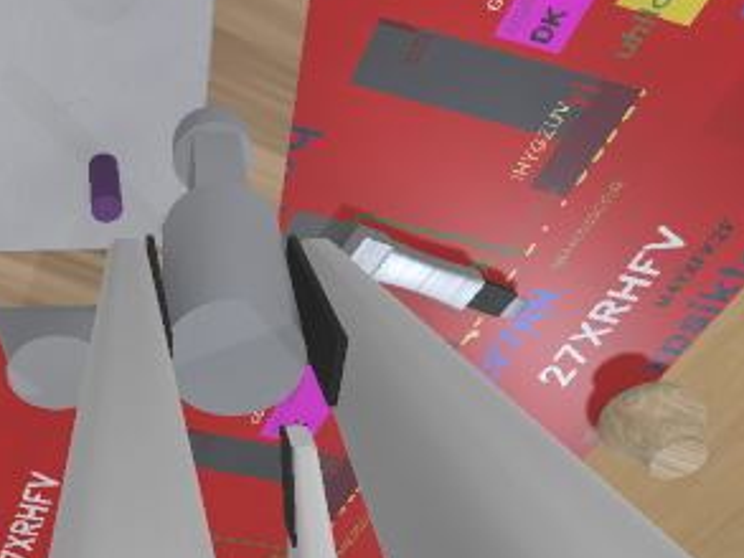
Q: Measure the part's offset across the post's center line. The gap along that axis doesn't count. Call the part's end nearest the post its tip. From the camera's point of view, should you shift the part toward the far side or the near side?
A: The far side

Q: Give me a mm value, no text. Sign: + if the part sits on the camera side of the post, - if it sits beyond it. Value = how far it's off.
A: 11

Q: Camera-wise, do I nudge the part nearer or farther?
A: farther

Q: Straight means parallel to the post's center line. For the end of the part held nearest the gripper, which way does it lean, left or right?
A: left

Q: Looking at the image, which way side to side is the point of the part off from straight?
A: Right

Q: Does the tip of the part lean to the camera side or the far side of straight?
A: It leans to the far side, by 7°.

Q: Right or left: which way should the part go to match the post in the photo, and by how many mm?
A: Left, 22 mm
